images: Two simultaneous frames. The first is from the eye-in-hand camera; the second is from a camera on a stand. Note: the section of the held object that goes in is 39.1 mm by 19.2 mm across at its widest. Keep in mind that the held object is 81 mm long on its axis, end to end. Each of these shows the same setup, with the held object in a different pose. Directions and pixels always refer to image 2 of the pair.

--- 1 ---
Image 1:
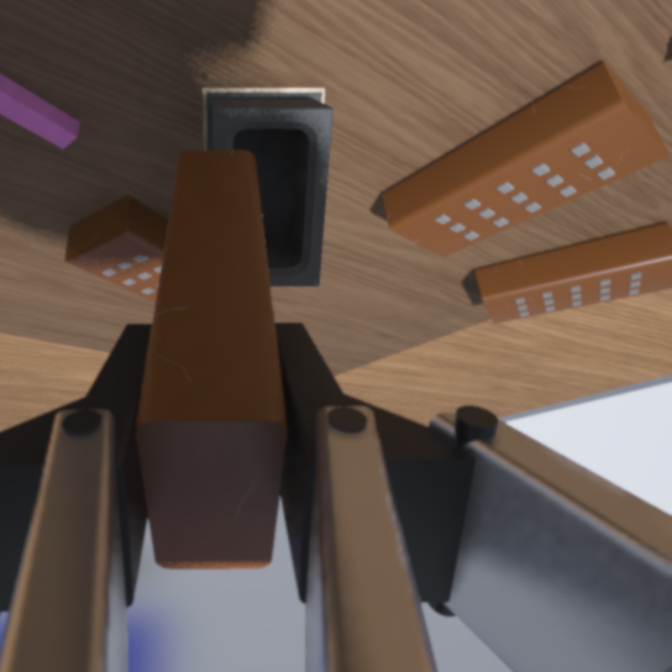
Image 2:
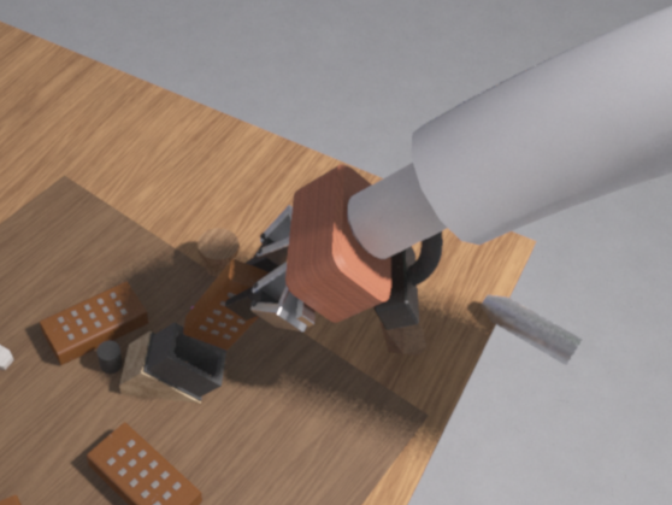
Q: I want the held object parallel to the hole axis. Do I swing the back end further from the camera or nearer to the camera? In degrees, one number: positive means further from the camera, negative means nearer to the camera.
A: 9
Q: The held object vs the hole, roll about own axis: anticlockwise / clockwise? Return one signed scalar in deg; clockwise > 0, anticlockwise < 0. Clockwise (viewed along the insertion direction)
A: 0
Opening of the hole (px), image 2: (198, 353)
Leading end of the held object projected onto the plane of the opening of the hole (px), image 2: (199, 336)
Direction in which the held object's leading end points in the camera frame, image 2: [-0.42, 0.55, 0.72]
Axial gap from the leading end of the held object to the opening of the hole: 9.9 mm

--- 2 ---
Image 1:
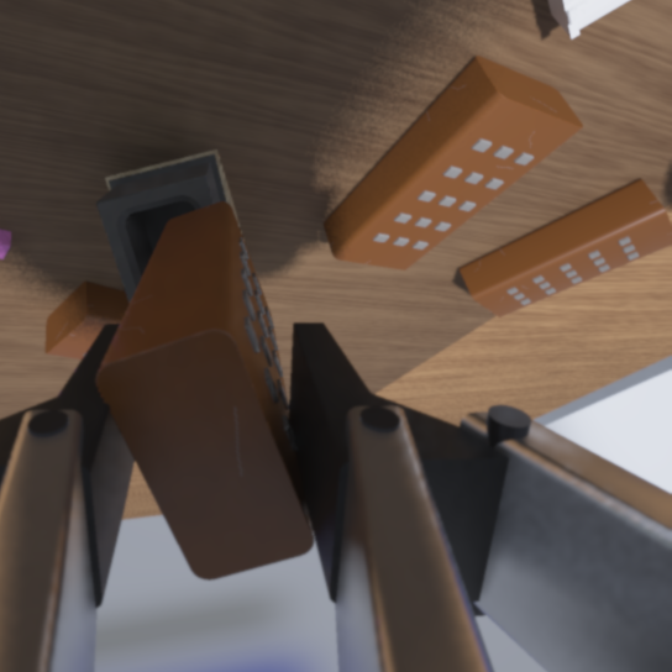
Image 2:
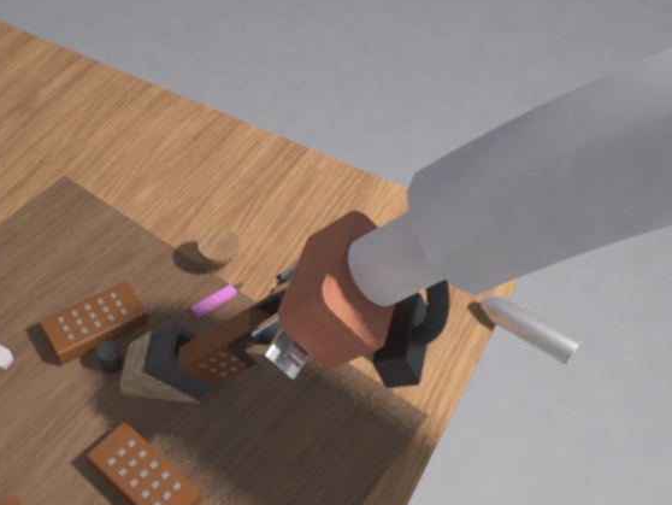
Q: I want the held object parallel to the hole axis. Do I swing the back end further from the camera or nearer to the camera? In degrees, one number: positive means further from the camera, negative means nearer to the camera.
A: 0
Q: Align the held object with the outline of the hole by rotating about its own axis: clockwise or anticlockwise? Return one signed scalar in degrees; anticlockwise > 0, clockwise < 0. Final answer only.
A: -6
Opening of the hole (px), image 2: (198, 353)
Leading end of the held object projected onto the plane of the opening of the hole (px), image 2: (194, 368)
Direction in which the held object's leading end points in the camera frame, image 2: [-0.63, 0.43, 0.65]
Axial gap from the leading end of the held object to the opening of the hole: 5.7 mm

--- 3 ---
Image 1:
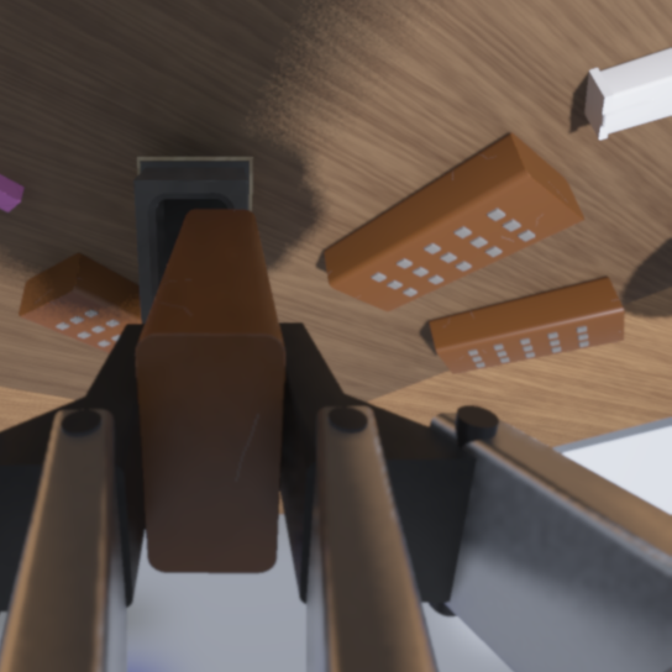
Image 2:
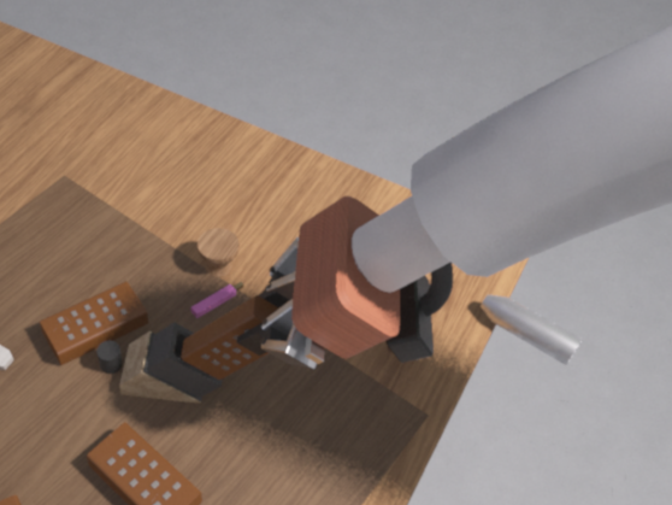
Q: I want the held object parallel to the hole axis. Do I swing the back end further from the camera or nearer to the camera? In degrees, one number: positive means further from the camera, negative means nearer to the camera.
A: -1
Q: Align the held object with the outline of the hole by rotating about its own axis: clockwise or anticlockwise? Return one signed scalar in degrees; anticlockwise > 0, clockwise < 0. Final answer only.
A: 0
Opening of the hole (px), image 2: (198, 353)
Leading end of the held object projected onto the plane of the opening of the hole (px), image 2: (196, 363)
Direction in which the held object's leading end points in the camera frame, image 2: [-0.64, 0.45, 0.63]
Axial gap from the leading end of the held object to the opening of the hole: 7.8 mm
